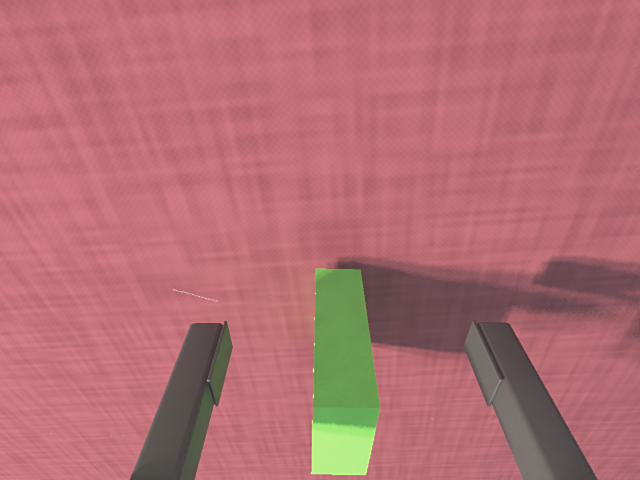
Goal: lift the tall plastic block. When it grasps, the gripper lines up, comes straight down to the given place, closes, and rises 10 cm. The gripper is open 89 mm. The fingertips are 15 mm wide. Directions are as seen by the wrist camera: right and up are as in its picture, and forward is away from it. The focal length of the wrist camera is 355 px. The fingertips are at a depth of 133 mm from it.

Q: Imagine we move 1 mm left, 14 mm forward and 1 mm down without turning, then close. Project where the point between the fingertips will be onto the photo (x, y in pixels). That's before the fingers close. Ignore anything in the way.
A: (342, 327)

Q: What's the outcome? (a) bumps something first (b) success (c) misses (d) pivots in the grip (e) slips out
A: b

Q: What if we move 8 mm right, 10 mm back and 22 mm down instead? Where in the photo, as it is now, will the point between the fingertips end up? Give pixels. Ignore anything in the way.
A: (374, 406)

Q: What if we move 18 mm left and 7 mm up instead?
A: (299, 316)

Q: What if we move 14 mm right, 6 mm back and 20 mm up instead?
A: (389, 283)
